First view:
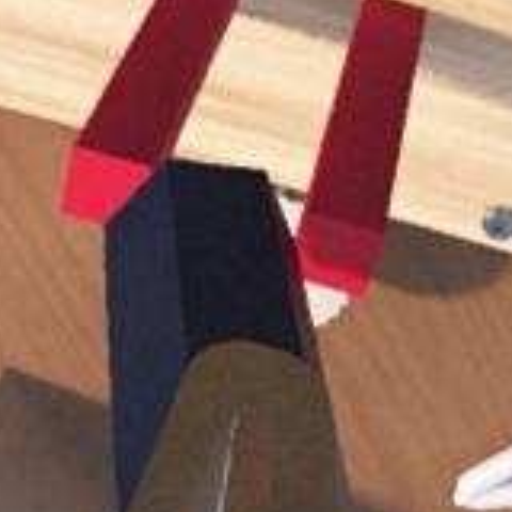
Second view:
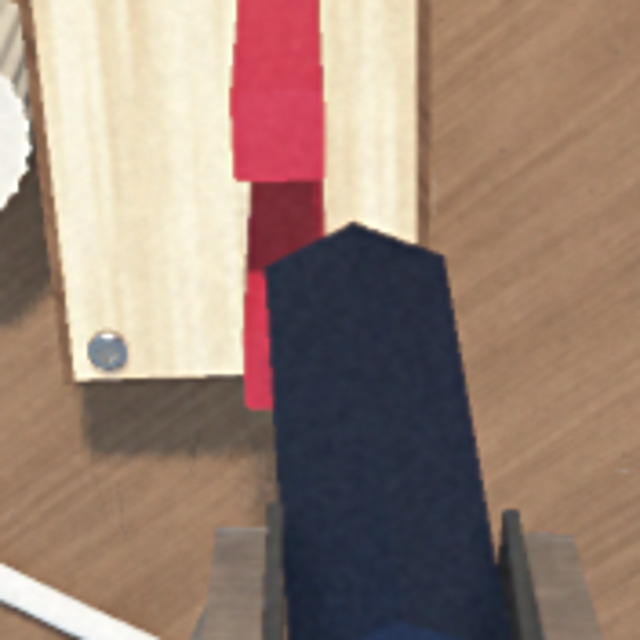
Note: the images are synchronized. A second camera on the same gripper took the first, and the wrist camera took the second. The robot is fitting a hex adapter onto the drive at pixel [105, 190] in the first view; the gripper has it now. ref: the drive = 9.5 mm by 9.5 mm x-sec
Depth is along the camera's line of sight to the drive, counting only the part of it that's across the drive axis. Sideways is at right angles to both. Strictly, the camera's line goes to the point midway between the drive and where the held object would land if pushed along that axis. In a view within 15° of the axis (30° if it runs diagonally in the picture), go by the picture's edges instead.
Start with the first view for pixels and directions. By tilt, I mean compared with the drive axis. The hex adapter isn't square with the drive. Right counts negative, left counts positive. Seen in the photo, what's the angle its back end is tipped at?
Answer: -16°
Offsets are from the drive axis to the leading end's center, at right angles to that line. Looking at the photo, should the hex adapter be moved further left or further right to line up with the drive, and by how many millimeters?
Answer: Further left, 11.2 mm
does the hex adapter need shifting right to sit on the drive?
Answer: no
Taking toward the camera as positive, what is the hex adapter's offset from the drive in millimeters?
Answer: 8.9 mm
